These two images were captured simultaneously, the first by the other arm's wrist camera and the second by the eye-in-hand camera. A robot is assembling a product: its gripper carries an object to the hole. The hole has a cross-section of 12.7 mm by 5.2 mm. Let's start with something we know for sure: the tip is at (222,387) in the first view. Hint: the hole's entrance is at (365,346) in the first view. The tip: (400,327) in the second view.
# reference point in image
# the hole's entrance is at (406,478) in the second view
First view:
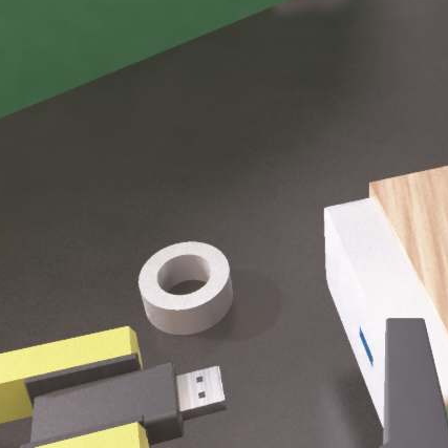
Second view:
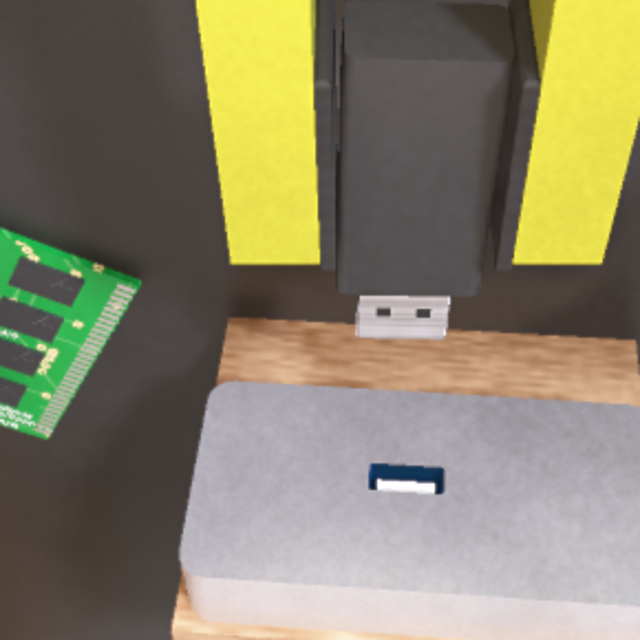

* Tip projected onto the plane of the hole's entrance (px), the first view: (368,348)
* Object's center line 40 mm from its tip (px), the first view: (73,425)

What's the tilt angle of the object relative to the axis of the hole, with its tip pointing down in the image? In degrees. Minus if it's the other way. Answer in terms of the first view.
0.6

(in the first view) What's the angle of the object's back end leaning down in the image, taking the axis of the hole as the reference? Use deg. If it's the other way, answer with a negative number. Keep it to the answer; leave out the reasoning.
-0.6

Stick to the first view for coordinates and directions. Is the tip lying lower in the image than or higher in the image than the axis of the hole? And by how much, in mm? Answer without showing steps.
Lower, 1 mm
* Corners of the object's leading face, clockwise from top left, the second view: (356,313), (443,315), (444,340), (356,339)
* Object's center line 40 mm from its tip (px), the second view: (421,98)
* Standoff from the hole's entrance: 43 mm
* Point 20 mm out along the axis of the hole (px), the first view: (300,363)
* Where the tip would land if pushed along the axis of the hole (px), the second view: (392,487)
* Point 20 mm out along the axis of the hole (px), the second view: (411,409)

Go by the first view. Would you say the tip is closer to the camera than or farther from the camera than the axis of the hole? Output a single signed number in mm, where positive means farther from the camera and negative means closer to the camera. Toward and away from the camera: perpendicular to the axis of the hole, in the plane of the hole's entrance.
-3
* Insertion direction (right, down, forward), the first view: [0.96, -0.19, 0.22]
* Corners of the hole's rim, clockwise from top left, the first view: (359,323), (373,358), (373,369), (359,334)

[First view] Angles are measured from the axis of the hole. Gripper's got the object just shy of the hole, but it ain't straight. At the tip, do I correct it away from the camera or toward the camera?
Away

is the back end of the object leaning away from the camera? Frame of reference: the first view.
yes

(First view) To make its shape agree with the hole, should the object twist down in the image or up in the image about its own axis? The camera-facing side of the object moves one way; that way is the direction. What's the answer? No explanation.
Down

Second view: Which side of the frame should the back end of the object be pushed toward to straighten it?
Left
